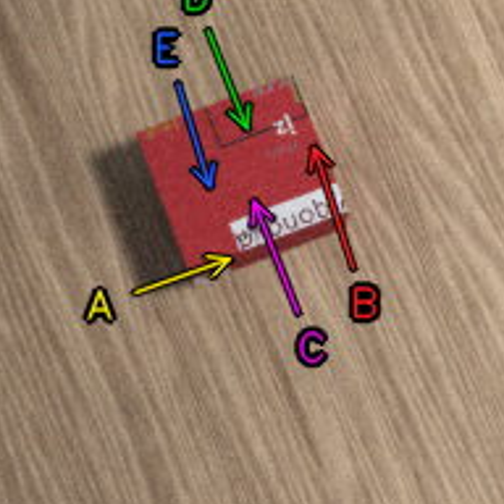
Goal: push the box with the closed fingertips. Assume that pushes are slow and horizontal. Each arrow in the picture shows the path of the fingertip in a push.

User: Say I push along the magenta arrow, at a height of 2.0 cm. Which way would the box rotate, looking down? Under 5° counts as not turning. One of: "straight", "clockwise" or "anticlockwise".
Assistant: straight

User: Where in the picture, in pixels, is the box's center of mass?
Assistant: [243, 181]

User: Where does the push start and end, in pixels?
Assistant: From [298, 313] to [254, 202]
